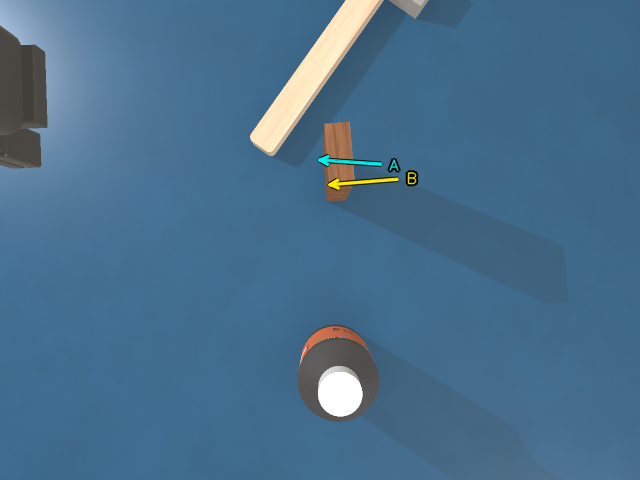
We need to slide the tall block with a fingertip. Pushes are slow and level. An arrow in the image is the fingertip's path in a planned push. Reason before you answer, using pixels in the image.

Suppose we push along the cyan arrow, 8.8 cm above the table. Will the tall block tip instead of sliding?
Center of mass: [336, 167]
Path: [380, 164] to [320, 159]
The push is 8.8 cm up, and the edge of the base is 0.8 cm past the center of mass.
Tipping takes table friction over about 0.1, and most tables have more.
Answer: Yes
